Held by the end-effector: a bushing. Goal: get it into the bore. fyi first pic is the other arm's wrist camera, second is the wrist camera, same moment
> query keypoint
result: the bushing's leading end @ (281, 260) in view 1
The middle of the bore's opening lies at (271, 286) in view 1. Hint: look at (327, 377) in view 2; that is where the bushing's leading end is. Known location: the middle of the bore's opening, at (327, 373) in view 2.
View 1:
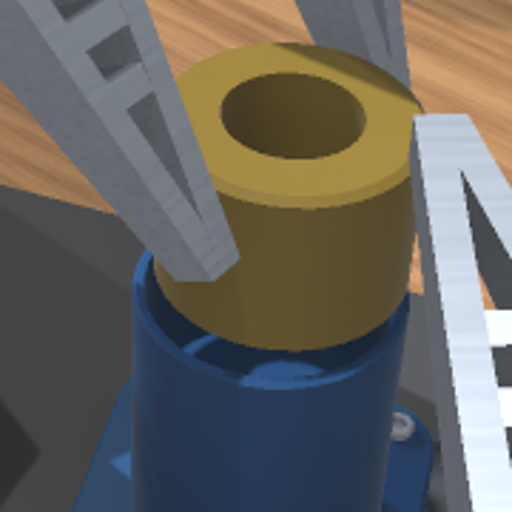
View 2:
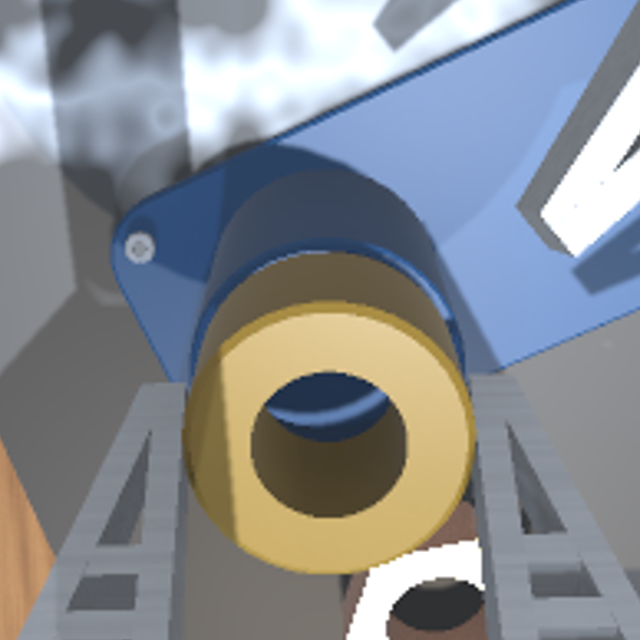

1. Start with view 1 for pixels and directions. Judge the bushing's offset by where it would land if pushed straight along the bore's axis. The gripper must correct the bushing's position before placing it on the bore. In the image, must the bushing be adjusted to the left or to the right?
To the left

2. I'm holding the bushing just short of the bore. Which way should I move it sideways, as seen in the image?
Left.
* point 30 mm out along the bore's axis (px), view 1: (287, 65)
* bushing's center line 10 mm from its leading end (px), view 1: (287, 189)
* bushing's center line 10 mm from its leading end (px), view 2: (328, 410)
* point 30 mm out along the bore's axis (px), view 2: (330, 481)
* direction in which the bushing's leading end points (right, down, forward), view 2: [-0.01, -0.34, 0.94]
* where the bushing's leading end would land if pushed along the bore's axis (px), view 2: (327, 364)
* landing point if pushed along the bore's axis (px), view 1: (279, 290)
